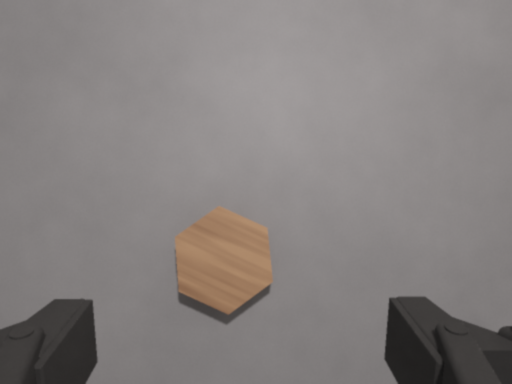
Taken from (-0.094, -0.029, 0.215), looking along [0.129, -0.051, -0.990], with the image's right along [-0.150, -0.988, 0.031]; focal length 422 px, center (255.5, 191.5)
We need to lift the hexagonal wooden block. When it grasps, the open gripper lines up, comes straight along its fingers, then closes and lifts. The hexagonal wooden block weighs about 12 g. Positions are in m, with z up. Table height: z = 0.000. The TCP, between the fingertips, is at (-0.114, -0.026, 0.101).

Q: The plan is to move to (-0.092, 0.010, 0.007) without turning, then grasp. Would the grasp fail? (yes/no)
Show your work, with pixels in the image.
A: Open fingertips: (84, 258) and (242, 258)
Their height above the table: 0.007 m
Way in: a finger hits the hexagonal wooden block at (262, 283).
Answer: yes

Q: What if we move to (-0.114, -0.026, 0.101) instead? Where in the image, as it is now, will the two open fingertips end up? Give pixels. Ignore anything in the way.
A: (95, 330) and (385, 328)
